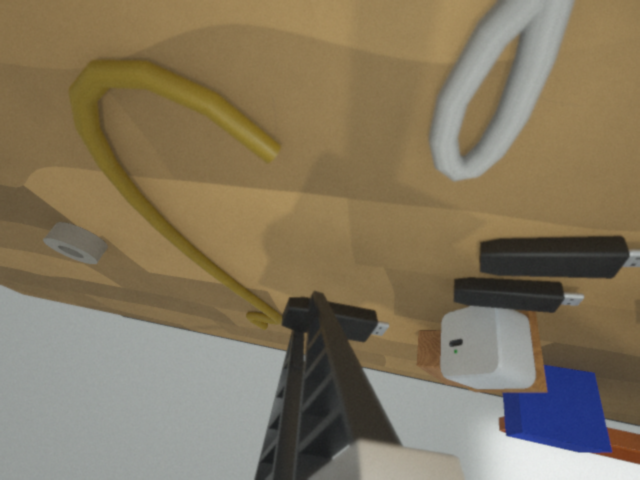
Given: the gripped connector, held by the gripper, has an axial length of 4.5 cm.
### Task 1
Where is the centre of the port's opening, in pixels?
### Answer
[455, 342]

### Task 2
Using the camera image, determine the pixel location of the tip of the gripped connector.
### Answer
[385, 329]

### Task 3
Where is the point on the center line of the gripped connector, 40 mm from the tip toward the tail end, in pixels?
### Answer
[296, 313]

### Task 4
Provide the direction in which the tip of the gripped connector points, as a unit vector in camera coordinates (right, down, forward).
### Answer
[0.95, 0.22, 0.22]

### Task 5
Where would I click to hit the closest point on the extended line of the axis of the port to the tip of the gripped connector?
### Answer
[382, 314]

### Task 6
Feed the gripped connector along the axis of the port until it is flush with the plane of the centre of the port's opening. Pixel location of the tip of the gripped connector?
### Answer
[462, 357]

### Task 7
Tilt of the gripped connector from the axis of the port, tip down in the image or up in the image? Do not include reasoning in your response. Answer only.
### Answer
Up

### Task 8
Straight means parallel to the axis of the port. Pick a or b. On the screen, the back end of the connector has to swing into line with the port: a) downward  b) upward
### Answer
b

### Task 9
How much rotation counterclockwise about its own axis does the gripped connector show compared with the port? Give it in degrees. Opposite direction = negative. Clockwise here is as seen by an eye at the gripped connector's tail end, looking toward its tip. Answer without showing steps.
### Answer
23

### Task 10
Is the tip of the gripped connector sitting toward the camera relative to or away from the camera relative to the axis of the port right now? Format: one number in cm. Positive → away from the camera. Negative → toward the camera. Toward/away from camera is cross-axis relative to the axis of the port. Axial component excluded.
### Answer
-0.65

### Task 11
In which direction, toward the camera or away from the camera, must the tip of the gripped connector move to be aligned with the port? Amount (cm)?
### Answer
Away, 0.65 cm

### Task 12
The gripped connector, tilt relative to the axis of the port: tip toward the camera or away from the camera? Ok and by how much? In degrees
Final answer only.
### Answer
Toward, 1 degree

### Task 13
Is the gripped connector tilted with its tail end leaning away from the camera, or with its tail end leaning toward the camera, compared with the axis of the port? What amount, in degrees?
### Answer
Away, 1 degree

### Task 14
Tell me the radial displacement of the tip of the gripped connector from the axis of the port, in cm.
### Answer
0.85 cm
